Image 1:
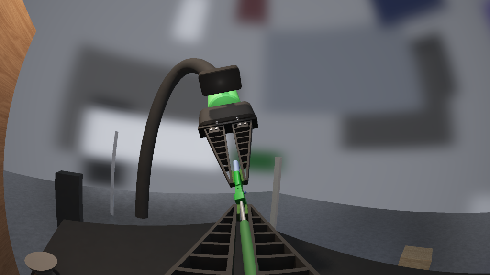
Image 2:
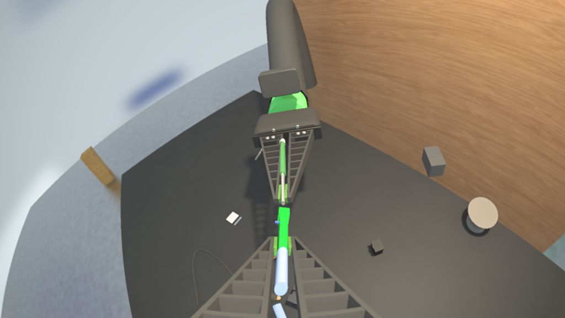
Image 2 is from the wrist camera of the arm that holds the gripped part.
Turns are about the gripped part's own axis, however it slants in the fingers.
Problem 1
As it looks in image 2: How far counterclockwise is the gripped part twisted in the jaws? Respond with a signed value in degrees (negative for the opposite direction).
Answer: -8

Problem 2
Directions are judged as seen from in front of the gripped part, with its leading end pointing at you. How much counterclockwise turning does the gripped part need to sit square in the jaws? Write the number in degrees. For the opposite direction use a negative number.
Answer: -8

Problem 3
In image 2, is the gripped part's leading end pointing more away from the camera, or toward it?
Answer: Away

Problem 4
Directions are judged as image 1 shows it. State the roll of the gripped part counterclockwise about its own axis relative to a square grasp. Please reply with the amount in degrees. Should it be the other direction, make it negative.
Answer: 8
